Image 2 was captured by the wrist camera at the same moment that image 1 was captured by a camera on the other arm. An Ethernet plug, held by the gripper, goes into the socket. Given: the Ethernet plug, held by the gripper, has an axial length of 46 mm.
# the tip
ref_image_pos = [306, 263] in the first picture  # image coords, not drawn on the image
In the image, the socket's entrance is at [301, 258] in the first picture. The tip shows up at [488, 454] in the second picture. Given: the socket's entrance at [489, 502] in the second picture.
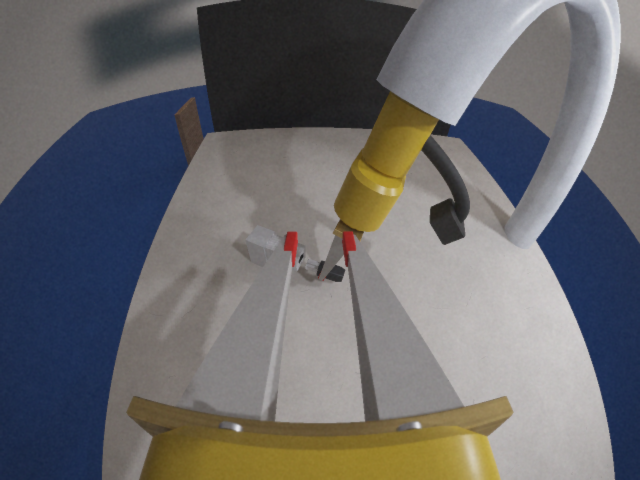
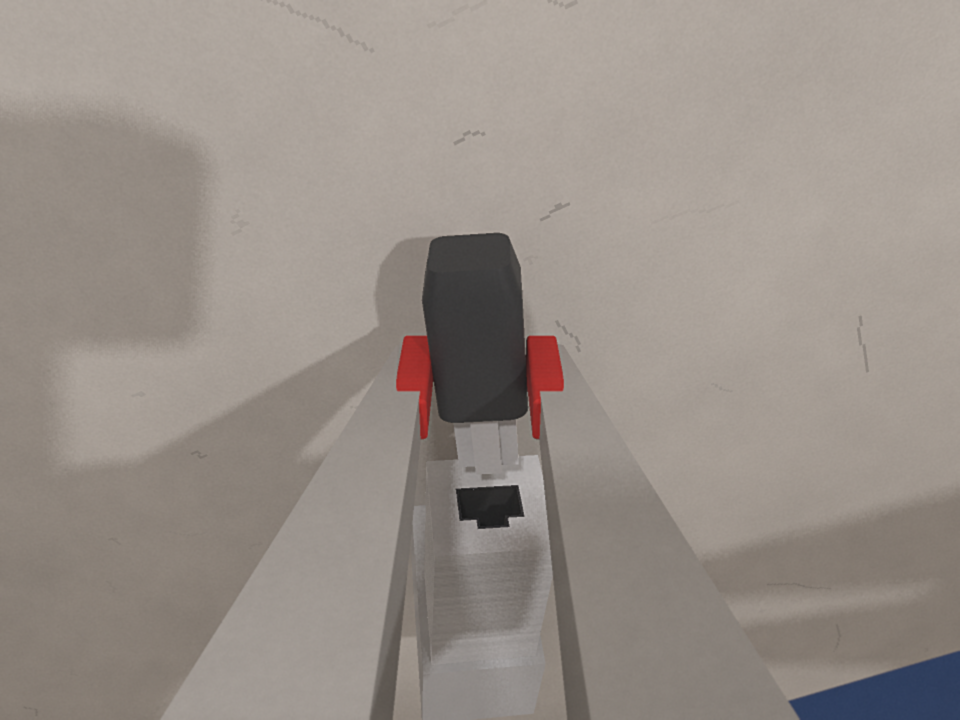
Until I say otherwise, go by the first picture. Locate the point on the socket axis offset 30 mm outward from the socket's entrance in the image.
[324, 267]
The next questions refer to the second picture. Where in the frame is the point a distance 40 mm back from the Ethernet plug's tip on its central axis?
[472, 284]
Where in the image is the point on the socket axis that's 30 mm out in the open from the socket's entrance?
[500, 396]
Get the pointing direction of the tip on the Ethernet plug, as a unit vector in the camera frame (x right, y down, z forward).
[0.08, 0.79, 0.61]
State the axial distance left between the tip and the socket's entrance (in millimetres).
7.8 mm
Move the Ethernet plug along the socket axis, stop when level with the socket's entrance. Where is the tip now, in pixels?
[486, 479]
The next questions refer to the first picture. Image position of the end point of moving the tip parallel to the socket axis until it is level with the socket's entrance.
[301, 261]
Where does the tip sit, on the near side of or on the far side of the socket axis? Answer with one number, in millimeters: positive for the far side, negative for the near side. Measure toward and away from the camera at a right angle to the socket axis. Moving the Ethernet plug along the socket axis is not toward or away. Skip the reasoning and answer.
4.8
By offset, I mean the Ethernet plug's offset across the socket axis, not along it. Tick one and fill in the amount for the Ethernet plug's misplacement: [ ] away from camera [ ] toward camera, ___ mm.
Away from camera, 4.8 mm
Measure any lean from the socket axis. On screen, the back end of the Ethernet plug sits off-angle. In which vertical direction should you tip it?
Down
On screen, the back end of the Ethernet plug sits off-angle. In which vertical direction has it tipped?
Up
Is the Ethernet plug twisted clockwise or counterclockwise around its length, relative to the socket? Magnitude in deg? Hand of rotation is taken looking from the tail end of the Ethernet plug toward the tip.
Clockwise, 7°
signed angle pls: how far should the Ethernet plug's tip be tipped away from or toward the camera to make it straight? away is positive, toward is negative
+8°
